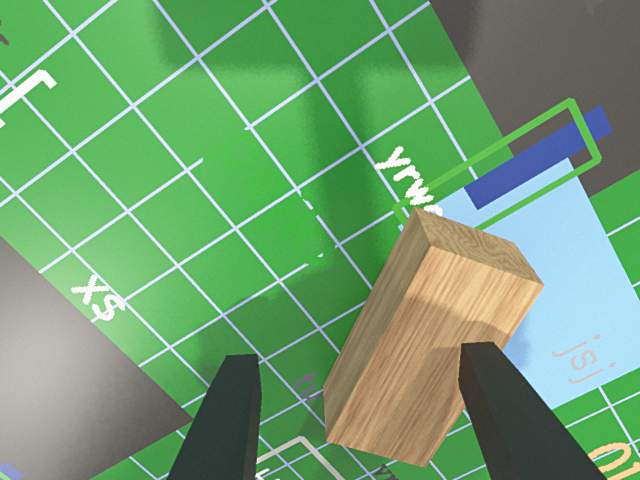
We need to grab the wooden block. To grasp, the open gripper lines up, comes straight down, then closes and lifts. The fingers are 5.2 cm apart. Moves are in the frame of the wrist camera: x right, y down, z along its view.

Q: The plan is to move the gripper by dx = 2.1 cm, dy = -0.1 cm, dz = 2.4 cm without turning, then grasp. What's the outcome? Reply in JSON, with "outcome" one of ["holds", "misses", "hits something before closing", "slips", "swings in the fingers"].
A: {"outcome": "holds"}

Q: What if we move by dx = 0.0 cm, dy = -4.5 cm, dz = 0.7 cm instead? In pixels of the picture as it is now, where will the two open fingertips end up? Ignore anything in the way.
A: [262, 200] and [453, 191]

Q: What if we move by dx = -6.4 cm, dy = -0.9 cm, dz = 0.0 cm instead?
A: [12, 338] and [213, 328]
